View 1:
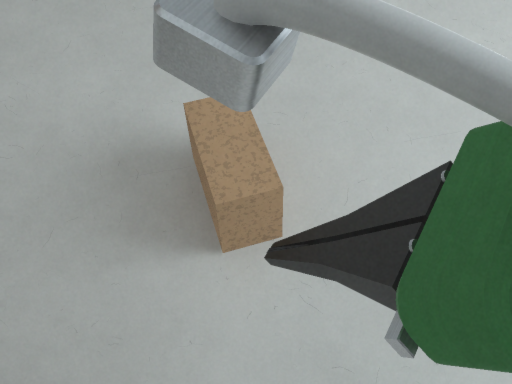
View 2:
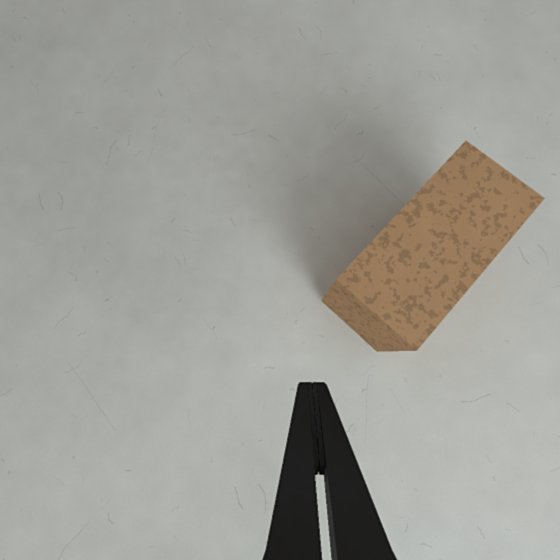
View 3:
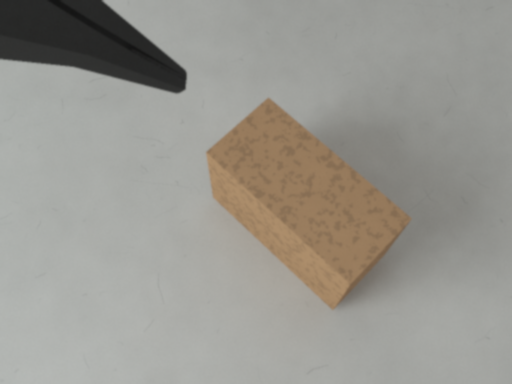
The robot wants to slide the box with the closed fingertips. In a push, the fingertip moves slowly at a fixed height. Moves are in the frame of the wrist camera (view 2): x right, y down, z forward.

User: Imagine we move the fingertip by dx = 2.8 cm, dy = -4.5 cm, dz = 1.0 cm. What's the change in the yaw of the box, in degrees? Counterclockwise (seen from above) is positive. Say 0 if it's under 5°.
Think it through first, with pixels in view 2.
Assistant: The push goes from (311, 386) to (379, 267).
In view 2, it goes mostly up.
The center of mass is at (416, 256). Projected to the push's height, it's at (437, 242).
The push's line passes left of the center of mass.
Pushing up, left of the center of mass, turns it clockwise.
Answer: -7
